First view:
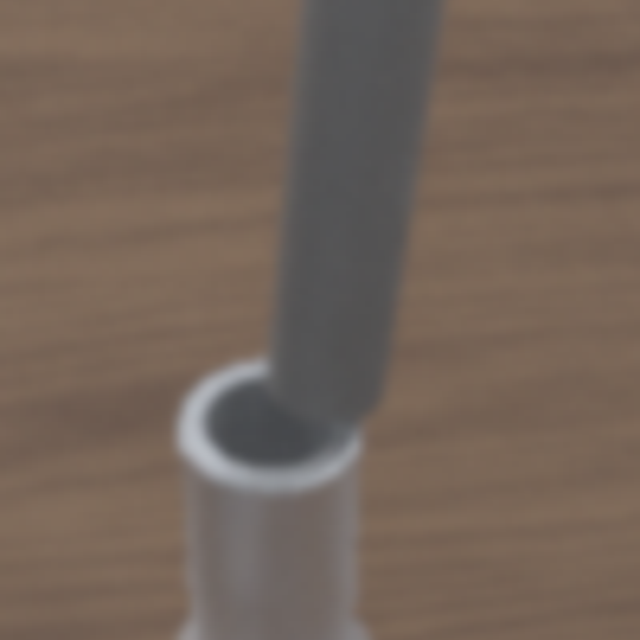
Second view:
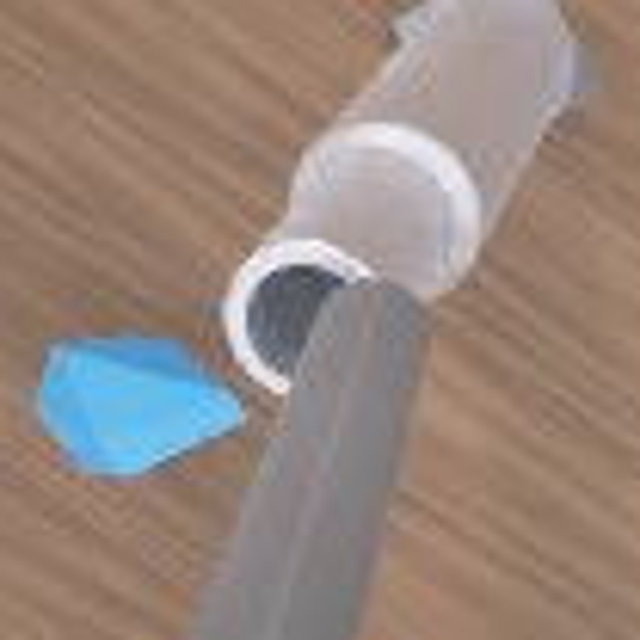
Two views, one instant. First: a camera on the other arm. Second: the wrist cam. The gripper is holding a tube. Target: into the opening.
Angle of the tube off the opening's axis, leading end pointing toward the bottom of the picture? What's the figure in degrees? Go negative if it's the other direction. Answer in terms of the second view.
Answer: 0
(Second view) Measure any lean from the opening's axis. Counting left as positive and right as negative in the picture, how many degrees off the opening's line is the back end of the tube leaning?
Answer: -6°
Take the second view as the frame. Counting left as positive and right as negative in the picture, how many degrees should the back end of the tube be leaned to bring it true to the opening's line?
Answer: 6°
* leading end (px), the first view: (325,383)
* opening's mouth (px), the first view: (270,421)
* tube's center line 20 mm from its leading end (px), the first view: (348,195)
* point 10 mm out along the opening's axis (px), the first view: (269,335)
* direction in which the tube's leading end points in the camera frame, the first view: [-0.09, 0.69, 0.72]
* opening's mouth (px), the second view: (308,325)
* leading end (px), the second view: (373,333)
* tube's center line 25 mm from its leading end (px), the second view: (340,438)
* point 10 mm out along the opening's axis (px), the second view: (281,363)
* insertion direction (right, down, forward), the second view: [0.06, -0.44, 0.90]
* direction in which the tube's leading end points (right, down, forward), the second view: [-0.05, -0.44, 0.90]
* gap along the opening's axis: 0.7 mm
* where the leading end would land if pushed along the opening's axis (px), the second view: (375,331)
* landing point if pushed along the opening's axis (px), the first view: (325,389)
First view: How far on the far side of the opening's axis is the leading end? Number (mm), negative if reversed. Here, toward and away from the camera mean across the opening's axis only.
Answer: 4.0
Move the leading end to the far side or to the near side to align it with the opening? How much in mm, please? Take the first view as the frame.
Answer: 4.0 mm to the near side
